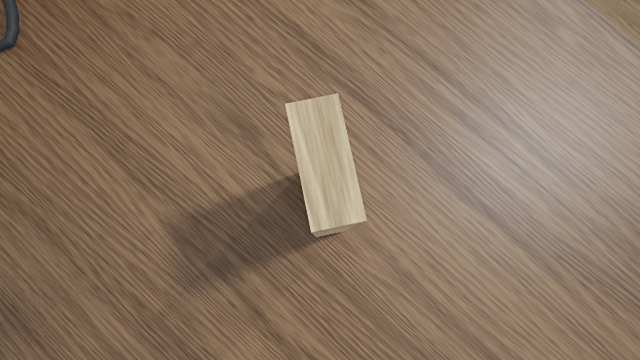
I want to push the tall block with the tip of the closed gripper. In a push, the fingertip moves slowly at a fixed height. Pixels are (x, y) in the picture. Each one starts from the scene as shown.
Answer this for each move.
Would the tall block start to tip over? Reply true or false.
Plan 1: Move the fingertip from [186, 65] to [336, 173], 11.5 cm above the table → true
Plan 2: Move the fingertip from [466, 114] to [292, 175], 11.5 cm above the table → true
